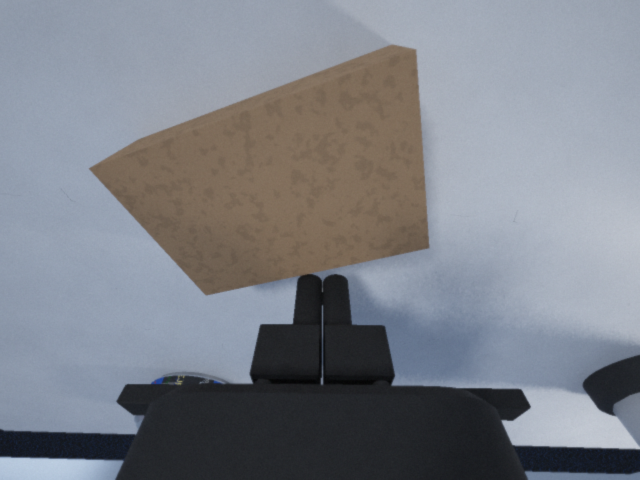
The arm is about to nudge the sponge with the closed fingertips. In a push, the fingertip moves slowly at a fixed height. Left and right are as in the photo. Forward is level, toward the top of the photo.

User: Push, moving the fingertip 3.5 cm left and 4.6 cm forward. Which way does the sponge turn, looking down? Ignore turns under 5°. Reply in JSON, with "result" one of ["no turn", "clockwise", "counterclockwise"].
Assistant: {"result": "clockwise"}

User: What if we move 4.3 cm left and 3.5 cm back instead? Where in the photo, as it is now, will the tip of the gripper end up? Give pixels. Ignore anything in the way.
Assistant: [249, 322]

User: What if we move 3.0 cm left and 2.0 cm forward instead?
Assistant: [256, 253]

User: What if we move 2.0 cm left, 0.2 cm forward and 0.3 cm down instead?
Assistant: [283, 276]
